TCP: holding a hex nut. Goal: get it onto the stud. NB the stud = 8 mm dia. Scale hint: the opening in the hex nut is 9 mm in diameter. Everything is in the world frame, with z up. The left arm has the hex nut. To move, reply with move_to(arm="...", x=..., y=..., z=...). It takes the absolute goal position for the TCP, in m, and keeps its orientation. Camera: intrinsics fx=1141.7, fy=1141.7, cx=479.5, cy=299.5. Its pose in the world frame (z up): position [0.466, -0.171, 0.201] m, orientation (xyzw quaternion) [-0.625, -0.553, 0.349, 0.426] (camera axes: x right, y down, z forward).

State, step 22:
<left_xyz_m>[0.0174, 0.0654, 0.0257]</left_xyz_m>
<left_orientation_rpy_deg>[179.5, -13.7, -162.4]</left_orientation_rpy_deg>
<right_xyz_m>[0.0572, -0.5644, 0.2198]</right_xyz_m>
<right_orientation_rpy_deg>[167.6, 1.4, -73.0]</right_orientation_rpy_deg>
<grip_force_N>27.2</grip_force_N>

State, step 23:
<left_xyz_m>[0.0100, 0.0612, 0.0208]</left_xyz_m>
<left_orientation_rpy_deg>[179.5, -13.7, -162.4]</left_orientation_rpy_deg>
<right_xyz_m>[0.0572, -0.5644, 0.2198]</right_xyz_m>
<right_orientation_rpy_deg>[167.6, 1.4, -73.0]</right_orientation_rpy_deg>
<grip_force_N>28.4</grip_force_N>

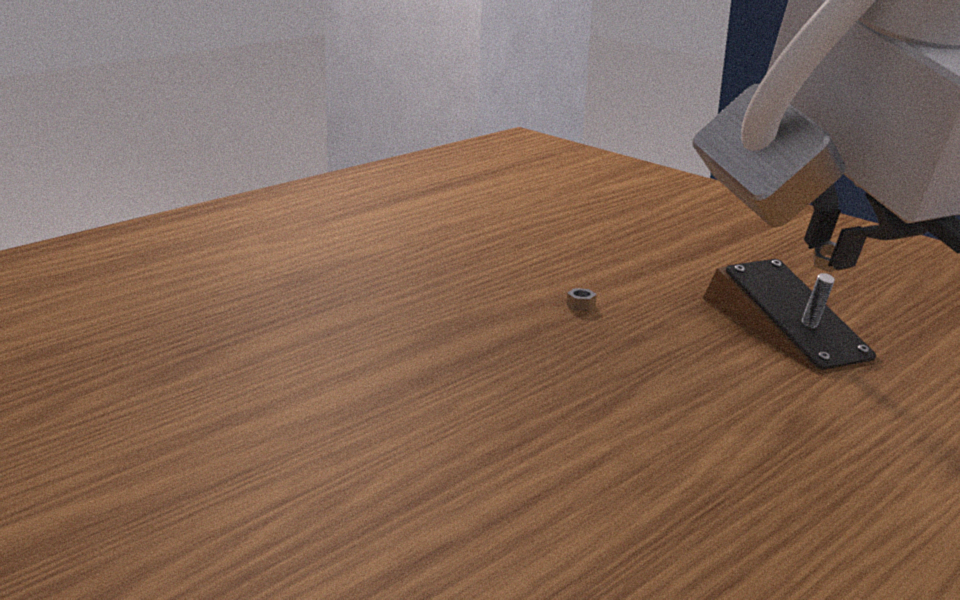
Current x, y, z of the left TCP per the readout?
[0.0100, 0.0612, 0.0208]
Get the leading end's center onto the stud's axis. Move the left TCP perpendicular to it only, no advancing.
move_to(arm="left", x=0.0093, y=0.0637, z=0.0208)
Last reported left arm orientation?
[179.5, -13.7, -162.4]
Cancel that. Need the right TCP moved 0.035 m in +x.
move_to(arm="right", x=0.0922, y=-0.5644, z=0.2198)
